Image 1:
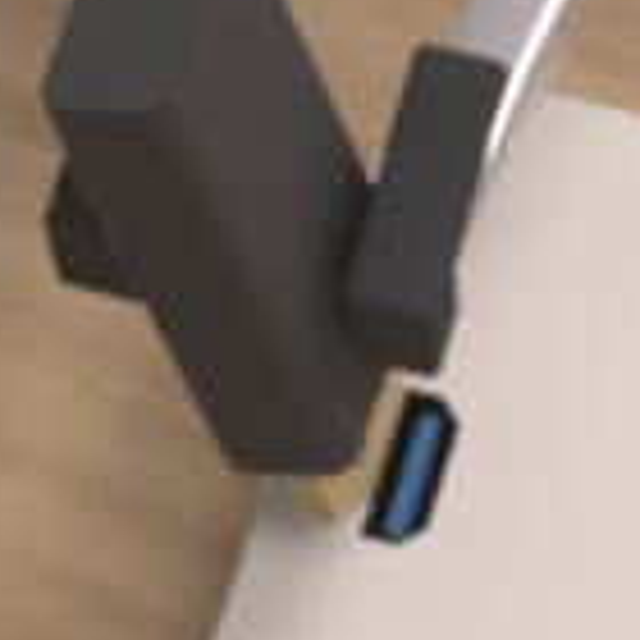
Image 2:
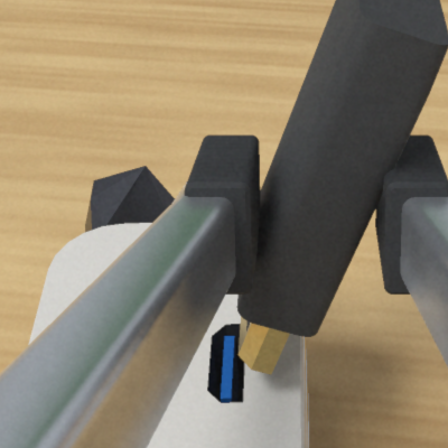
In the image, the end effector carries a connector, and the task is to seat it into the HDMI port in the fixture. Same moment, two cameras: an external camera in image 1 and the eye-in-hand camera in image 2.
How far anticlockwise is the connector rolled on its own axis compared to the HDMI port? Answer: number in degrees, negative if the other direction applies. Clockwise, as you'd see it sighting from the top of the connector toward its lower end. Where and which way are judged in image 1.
-1.2

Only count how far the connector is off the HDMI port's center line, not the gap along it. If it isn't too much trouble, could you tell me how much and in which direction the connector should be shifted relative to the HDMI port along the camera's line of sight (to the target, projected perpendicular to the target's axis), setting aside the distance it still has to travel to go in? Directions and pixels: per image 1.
1.0 mm away from the camera

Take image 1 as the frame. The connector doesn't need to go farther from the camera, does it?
Yes, it does.
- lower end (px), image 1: [359, 446]
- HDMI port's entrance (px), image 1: [413, 469]
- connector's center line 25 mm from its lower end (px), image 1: [254, 235]
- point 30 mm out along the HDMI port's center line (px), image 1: [453, 215]
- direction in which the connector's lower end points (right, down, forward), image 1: [0.33, 0.56, 0.76]
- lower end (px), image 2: [255, 335]
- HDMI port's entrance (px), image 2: [227, 362]
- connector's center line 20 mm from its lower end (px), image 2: [306, 217]
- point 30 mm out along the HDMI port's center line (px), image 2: [206, 180]
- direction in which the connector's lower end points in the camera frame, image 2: [-0.34, 0.79, 0.51]
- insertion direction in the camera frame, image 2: [0.03, 0.79, 0.61]
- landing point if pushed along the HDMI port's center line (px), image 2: [257, 352]
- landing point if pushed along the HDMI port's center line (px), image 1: [356, 472]

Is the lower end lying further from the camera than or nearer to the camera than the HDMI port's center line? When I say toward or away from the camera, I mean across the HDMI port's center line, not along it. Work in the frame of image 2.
further

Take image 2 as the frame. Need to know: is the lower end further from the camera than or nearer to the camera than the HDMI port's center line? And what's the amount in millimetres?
1.1 mm further
